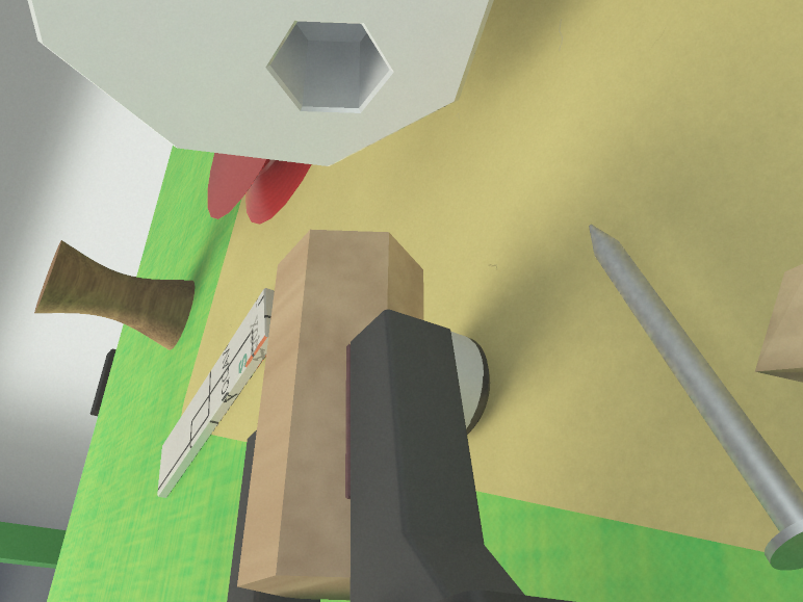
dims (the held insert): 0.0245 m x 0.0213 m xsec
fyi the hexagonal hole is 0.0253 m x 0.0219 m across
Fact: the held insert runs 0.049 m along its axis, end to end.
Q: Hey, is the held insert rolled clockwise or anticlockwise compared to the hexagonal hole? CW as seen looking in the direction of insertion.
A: anticlockwise
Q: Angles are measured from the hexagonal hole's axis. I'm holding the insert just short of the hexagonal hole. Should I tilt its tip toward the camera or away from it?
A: Away from the camera.
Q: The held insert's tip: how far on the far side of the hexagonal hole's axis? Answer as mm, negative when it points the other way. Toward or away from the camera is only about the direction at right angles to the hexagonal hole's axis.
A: 0.4
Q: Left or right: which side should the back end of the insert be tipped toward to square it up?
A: Right
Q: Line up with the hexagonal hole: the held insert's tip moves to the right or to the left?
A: left
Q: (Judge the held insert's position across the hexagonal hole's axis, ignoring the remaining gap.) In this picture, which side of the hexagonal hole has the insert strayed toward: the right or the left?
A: It has strayed toward the right.
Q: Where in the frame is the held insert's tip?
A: (350, 267)
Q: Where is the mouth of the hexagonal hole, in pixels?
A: (330, 69)
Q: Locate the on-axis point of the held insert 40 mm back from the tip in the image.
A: (336, 513)
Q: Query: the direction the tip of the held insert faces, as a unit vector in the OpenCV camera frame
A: [0.02, -0.84, 0.54]
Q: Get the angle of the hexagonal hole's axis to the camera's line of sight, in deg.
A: 38 degrees
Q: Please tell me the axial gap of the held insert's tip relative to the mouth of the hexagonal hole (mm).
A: 50.8 mm
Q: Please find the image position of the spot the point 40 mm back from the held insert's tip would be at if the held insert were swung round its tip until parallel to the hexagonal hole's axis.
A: (345, 508)
